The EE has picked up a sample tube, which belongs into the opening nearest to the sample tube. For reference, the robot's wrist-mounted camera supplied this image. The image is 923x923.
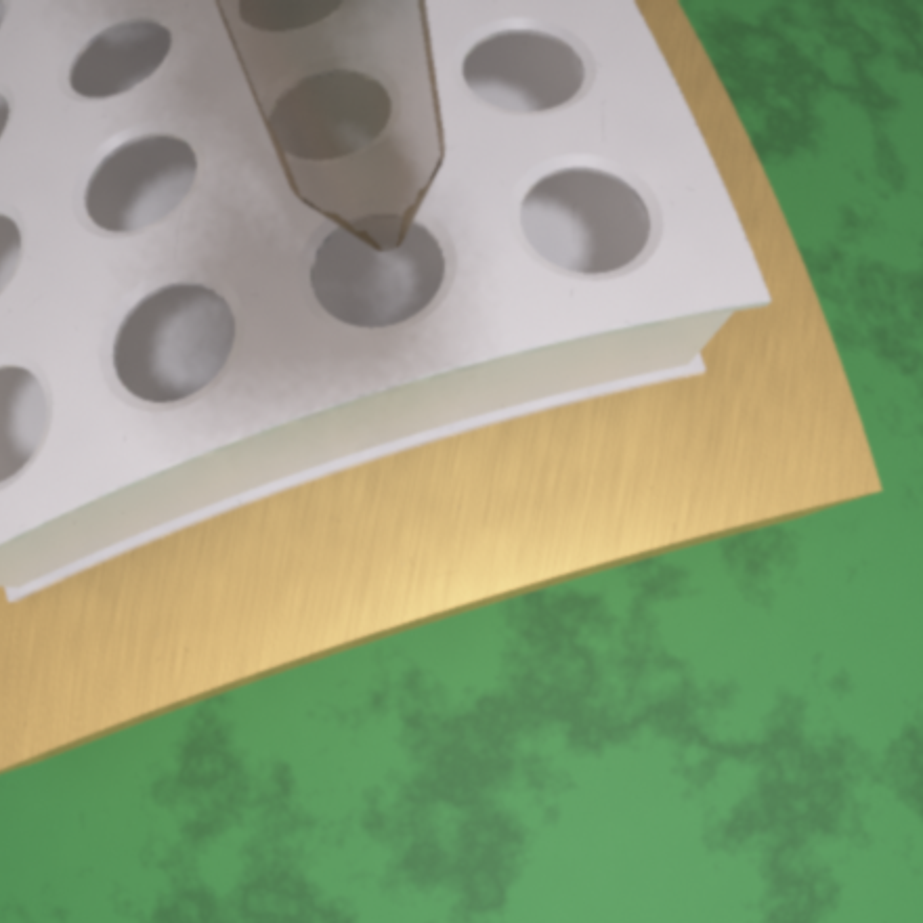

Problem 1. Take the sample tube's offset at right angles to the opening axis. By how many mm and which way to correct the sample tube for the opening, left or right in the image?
2.5 mm left
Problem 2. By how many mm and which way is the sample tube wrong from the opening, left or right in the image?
2.5 mm right
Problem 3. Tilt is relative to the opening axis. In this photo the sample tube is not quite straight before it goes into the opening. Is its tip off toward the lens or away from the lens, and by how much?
Toward the lens, 11°
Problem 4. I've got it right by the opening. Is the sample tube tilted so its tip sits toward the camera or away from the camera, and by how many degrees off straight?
Tip toward the camera, 11°
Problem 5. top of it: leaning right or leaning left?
left
